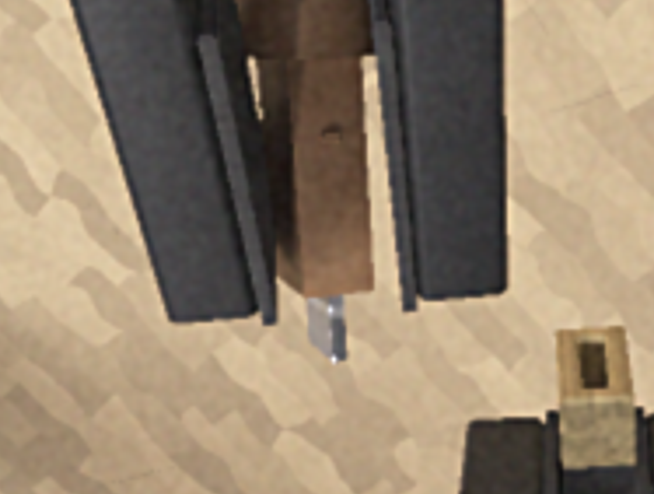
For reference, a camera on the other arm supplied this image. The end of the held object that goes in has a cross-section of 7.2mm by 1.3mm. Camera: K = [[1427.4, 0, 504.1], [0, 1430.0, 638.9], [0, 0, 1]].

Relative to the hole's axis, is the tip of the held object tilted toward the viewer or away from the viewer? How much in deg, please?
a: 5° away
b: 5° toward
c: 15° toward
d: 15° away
c
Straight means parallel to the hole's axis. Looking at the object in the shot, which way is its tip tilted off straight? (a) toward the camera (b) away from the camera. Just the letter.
a
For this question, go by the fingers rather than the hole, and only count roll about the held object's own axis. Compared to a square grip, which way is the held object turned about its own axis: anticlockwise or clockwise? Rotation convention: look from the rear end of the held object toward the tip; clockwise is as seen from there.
anticlockwise
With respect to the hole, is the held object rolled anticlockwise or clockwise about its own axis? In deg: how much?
23° anticlockwise
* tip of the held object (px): (328, 351)
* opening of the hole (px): (593, 361)
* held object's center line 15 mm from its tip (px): (315, 169)
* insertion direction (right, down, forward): [0.07, 0.74, 0.67]
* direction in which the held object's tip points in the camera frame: [0.01, 0.89, 0.46]
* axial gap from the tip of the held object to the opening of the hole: 3 mm
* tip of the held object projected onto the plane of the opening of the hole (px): (334, 386)
